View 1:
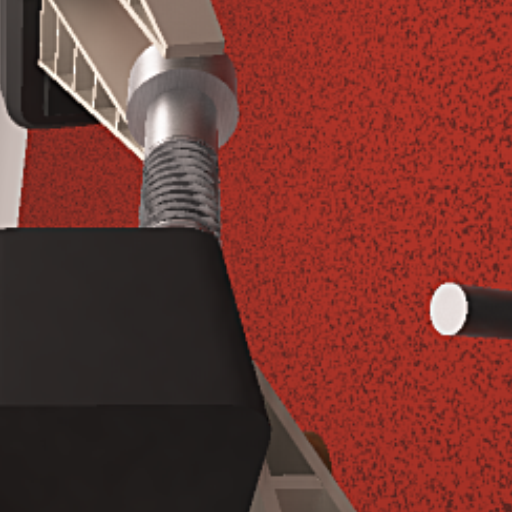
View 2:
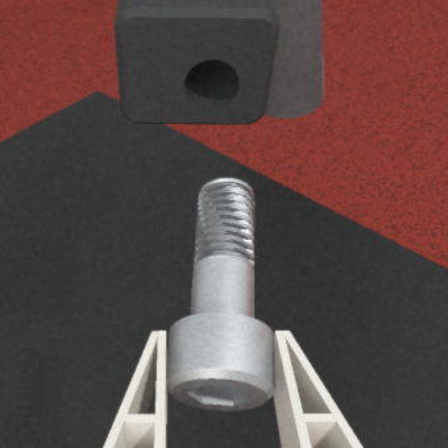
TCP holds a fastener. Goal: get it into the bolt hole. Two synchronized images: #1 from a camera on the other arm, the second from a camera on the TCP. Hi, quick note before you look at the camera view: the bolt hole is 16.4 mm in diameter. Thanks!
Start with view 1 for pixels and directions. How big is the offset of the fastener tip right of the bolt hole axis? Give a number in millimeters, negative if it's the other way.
14.7
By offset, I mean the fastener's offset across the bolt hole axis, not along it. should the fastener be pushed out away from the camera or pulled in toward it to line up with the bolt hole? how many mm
pulled in toward the camera, 7.1 mm
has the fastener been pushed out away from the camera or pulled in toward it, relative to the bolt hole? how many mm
pushed out away from the camera, 7.1 mm
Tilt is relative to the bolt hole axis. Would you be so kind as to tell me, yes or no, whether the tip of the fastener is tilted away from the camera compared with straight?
Yes
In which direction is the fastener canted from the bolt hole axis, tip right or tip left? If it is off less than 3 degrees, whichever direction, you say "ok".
left
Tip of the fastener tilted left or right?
Left
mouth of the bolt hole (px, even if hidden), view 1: (109, 354)
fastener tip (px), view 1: (179, 252)
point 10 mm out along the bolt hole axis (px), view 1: (104, 310)
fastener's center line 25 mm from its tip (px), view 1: (180, 168)
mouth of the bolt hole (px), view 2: (211, 86)
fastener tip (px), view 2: (226, 195)
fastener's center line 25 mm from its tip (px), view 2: (223, 270)
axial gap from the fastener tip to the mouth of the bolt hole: 29.5 mm
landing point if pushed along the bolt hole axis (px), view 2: (220, 131)
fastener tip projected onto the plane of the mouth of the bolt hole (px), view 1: (205, 371)
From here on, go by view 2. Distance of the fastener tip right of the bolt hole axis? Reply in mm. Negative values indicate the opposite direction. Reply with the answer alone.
1.6
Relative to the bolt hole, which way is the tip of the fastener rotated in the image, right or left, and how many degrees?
Right, 6 degrees
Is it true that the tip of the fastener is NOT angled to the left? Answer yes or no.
yes
